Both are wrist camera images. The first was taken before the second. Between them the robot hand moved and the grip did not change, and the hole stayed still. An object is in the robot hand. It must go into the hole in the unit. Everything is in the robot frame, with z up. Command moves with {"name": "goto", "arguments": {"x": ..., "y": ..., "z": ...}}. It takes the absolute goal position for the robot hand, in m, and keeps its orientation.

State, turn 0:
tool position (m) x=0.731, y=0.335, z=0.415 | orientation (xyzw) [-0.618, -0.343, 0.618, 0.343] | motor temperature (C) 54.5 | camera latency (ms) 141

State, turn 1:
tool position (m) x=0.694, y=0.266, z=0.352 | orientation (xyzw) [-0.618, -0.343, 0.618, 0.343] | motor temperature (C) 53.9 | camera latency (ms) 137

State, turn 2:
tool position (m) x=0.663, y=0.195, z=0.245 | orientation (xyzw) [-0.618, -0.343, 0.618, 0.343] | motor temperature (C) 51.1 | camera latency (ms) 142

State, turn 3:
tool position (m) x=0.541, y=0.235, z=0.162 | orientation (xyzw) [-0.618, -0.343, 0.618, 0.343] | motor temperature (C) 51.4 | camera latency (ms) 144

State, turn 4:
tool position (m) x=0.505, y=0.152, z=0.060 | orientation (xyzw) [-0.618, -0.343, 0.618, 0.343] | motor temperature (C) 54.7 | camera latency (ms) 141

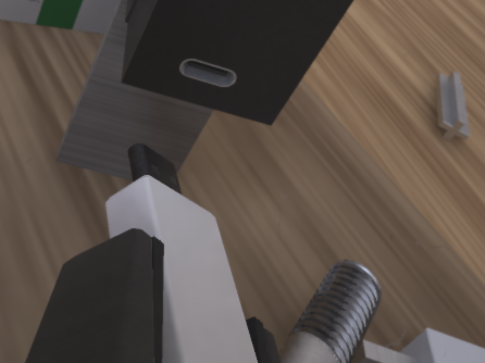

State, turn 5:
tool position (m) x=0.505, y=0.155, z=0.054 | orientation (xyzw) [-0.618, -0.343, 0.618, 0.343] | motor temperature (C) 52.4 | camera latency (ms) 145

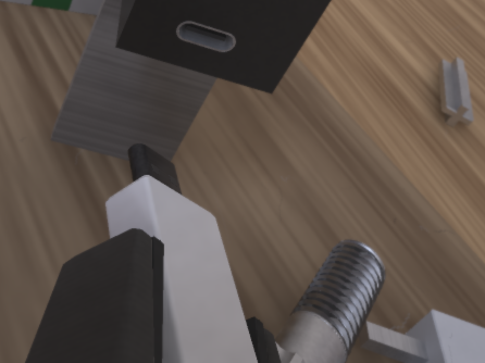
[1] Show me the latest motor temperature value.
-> 52.4 C

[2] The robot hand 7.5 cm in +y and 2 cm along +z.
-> {"name": "goto", "arguments": {"x": 0.505, "y": 0.230, "z": 0.074}}

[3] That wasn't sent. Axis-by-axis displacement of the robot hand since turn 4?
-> x=0.000, y=0.003, z=-0.006
